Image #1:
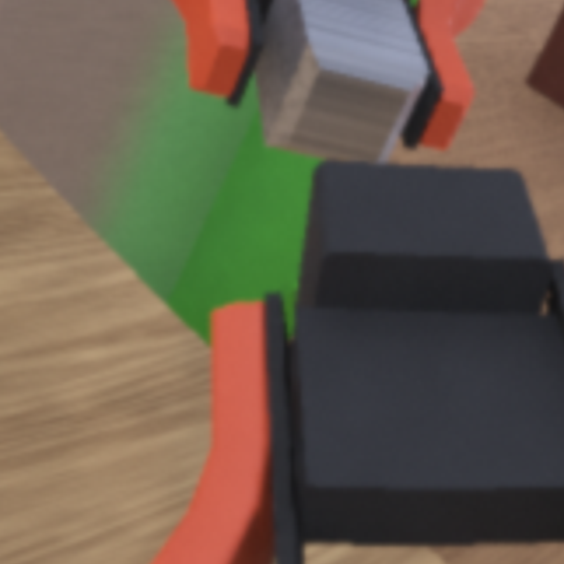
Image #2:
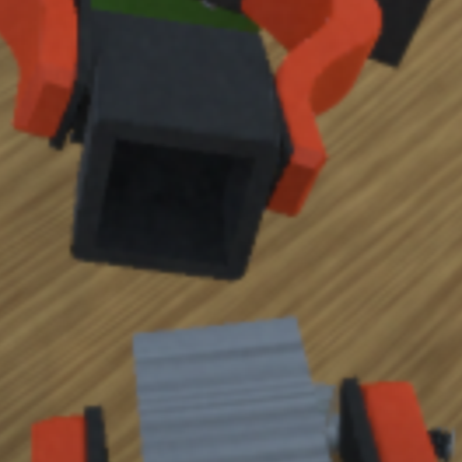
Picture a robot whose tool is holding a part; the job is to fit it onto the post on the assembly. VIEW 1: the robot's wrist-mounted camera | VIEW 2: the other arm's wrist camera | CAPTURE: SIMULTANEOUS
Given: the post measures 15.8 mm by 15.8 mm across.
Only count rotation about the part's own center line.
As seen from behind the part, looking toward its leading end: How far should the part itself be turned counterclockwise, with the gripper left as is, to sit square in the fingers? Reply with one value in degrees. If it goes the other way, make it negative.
12
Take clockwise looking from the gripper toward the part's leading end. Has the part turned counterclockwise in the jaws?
no
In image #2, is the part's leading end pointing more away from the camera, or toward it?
toward
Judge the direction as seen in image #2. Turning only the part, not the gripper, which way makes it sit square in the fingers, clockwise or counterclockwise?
clockwise
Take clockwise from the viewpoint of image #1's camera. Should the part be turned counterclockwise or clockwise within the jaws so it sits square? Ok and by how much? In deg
counterclockwise, 12°
